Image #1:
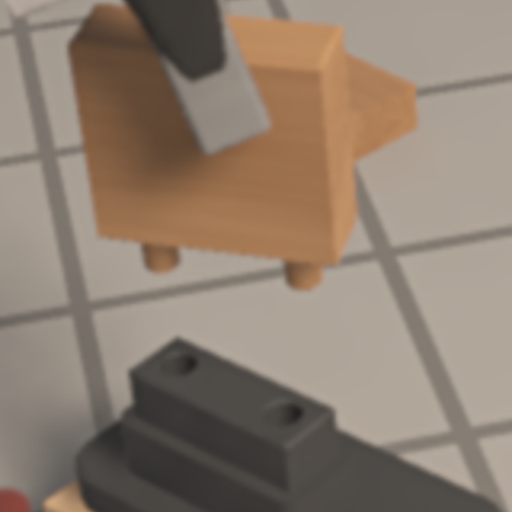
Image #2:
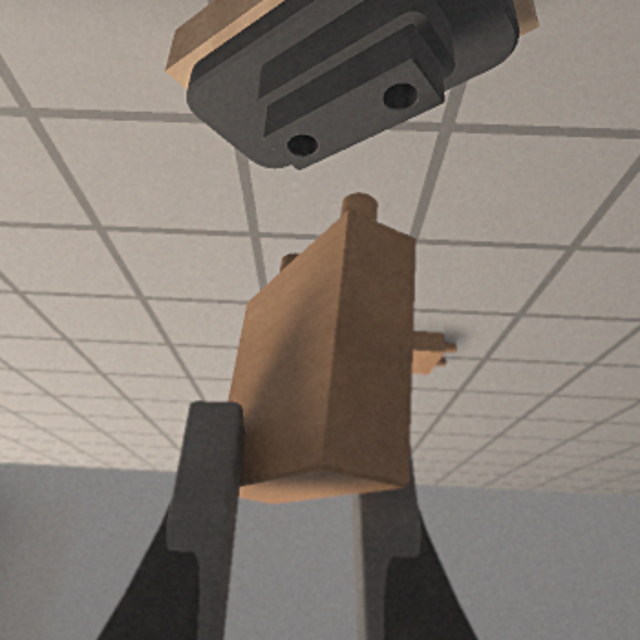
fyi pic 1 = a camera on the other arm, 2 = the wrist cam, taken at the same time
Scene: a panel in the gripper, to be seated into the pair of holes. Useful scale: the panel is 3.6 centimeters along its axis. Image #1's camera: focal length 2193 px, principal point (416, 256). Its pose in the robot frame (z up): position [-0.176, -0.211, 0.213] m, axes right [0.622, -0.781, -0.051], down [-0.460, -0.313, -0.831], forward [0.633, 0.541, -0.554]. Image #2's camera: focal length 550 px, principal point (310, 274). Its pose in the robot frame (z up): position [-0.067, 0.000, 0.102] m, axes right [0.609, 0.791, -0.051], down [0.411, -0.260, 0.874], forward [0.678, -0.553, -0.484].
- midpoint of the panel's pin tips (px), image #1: (233, 273)
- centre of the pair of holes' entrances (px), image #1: (229, 388)
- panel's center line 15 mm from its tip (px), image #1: (221, 178)
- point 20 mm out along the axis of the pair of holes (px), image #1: (214, 264)
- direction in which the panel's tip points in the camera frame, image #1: [0.04, 0.79, 0.61]
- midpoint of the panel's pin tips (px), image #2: (325, 232)
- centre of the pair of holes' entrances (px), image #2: (349, 123)
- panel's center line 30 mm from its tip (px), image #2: (299, 438)
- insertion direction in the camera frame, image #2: [0.05, -0.87, 0.48]
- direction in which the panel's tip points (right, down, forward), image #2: [0.12, -0.87, 0.49]
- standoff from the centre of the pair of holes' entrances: 20 mm
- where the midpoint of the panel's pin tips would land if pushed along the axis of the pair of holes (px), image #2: (330, 130)
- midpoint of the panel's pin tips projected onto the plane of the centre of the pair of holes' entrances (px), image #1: (247, 398)
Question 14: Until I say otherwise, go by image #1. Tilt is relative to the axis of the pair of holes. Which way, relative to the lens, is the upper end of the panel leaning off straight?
Toward the lens
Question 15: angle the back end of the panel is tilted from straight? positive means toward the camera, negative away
+4°
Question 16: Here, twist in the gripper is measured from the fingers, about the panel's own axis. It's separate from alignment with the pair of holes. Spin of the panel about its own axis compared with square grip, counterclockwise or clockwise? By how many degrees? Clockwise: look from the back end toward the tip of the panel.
clockwise, 26°
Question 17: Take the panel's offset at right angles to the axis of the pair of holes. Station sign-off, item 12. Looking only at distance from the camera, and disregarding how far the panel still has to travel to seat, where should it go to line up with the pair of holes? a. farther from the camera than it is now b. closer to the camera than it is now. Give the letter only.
a
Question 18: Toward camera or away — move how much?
3 mm away from the camera.
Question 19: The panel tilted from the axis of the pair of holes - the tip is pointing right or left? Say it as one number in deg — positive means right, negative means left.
0
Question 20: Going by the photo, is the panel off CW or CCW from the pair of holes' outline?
It's off 24° CCW.
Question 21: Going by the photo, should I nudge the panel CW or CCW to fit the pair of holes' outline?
Nudge it 24° CW.
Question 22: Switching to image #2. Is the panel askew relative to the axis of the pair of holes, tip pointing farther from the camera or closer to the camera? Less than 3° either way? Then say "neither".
neither
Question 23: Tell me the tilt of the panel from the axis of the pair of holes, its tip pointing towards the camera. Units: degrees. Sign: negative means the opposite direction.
-1
